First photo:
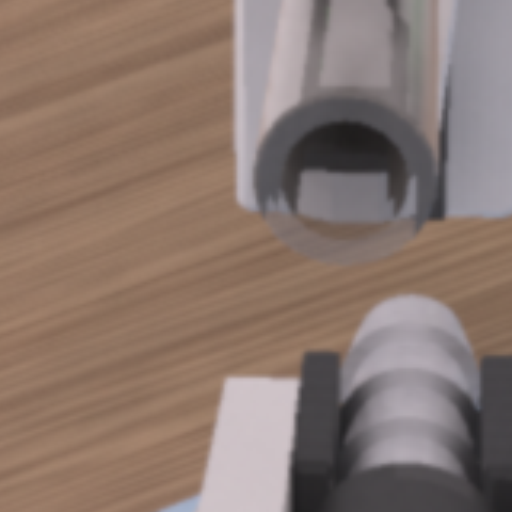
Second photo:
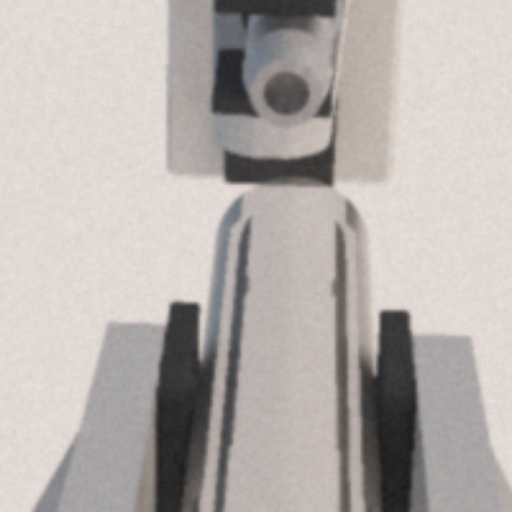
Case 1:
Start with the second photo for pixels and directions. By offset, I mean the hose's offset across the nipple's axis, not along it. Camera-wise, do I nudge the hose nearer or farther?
nearer

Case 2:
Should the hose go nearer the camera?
Yes

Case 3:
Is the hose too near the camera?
No

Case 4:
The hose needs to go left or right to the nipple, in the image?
Left

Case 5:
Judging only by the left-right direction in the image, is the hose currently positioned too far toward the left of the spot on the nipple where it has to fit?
No
